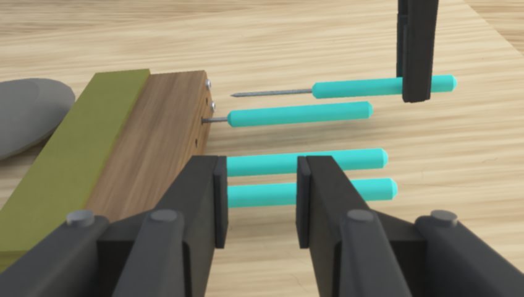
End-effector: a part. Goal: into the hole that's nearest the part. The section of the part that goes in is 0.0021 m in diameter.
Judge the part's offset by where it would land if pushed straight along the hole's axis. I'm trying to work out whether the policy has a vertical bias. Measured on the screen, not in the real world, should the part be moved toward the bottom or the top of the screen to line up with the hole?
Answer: Bottom
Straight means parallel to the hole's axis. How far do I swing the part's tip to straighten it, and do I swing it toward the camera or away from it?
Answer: 2.0°, toward the camera
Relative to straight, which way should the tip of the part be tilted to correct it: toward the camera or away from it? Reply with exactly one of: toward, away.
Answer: toward
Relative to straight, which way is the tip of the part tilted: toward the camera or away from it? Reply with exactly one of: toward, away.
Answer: away
